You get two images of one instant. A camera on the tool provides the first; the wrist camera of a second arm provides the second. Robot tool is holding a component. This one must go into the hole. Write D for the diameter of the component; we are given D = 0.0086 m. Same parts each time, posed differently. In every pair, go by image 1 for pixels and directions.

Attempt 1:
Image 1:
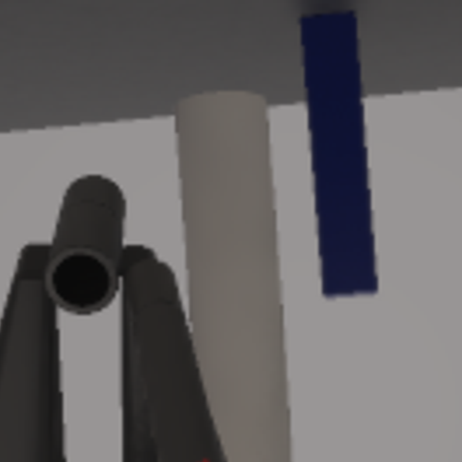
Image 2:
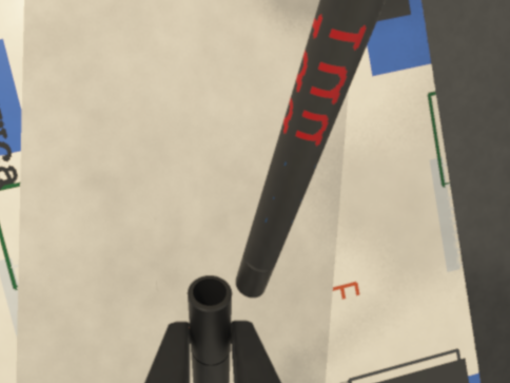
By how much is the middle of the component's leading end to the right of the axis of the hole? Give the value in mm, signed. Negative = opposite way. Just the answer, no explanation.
11.1
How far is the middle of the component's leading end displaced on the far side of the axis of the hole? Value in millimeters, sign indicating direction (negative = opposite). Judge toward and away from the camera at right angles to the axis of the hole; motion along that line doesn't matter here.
-2.1
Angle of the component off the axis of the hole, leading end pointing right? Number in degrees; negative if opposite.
-8
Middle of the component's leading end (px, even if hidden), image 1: [149, 278]
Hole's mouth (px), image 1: [81, 280]
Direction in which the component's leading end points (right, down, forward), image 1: [-0.22, -0.60, 0.77]

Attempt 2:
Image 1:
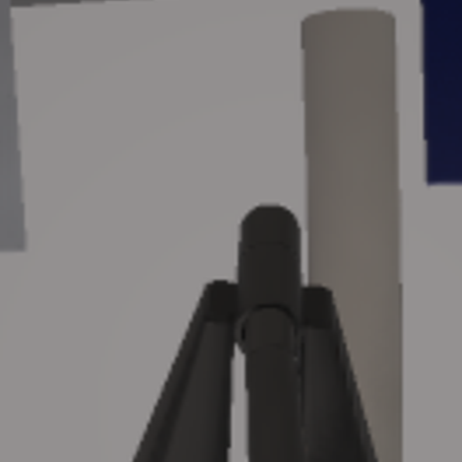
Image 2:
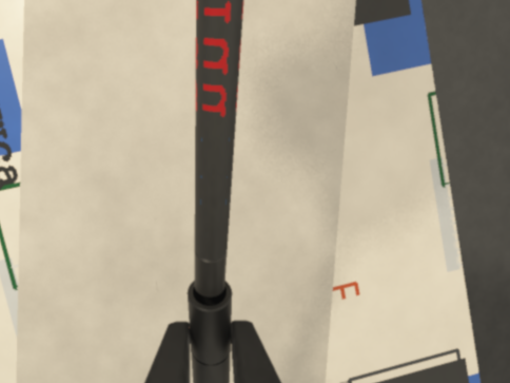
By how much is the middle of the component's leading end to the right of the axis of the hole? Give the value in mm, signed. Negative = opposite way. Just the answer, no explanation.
0.1
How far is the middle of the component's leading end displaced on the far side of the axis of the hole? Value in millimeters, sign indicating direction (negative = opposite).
-1.4
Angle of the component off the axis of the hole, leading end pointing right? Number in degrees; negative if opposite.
-2
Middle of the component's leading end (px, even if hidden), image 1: [268, 327]
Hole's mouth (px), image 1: [268, 333]
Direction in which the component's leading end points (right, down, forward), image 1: [-0.06, -0.54, 0.84]

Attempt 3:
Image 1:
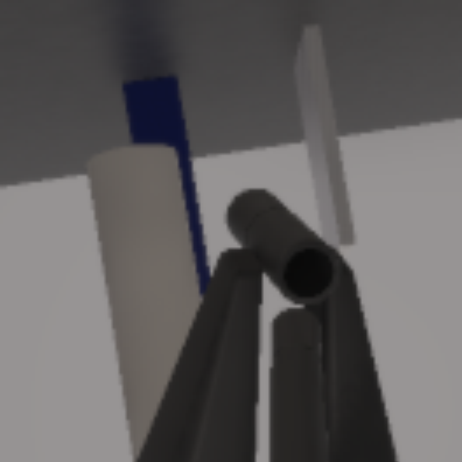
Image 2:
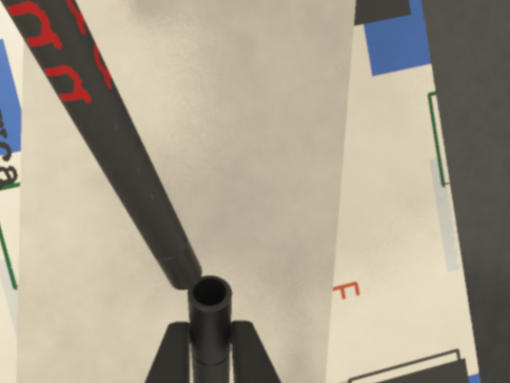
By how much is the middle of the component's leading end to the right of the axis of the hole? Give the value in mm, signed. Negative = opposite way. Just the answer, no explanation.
-5.9
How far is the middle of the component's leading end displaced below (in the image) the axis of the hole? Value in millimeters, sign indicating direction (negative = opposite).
5.4
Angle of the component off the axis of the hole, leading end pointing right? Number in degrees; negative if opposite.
14
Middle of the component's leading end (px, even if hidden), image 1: [295, 326]
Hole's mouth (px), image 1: [308, 273]
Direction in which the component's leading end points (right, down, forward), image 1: [-0.02, -0.54, 0.84]

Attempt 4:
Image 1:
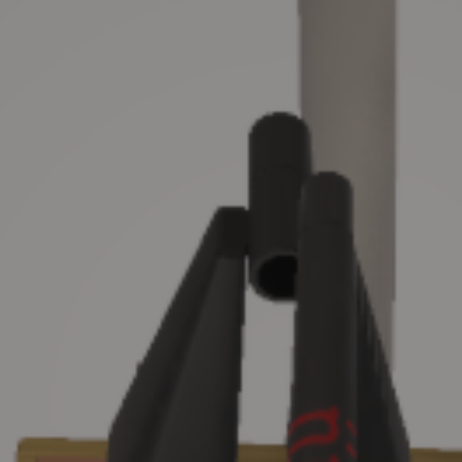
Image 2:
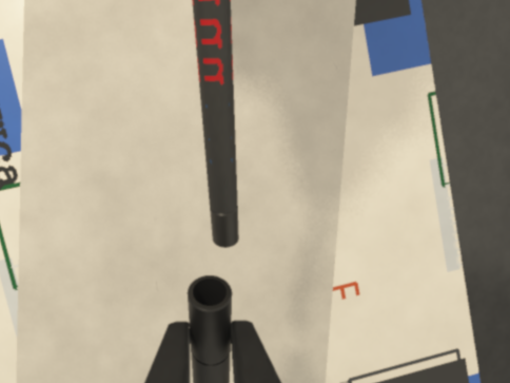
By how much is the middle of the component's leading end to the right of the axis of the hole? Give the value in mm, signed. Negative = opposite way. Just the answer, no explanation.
7.9
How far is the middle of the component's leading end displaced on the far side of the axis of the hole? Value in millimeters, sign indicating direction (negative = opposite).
-18.2
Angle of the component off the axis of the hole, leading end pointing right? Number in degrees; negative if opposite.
3
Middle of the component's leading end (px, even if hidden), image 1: [327, 190]
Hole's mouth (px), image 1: [284, 277]
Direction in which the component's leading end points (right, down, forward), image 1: [0.02, -0.71, 0.70]

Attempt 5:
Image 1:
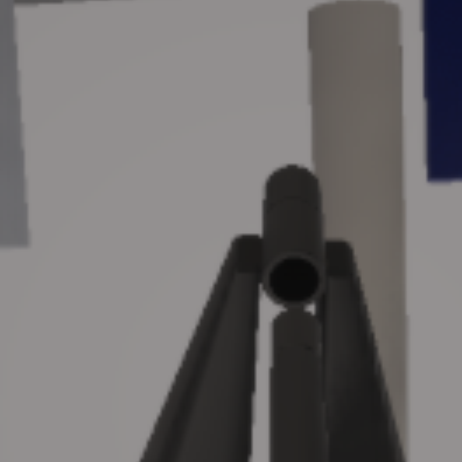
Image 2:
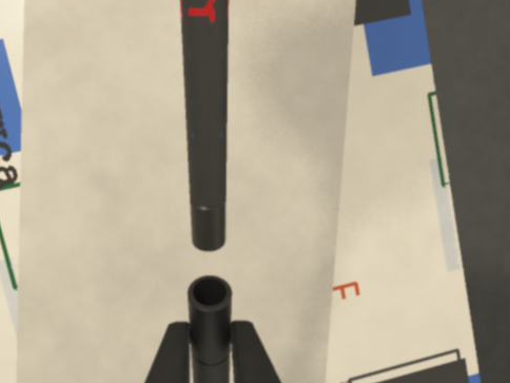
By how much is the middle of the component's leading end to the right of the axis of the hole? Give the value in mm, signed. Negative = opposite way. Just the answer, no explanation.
0.0
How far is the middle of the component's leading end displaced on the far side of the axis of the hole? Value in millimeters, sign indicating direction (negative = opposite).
0.0
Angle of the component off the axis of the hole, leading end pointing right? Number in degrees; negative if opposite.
0
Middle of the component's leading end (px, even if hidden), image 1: [295, 326]
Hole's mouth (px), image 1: [294, 280]
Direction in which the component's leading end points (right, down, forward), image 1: [-0.02, -0.54, 0.84]
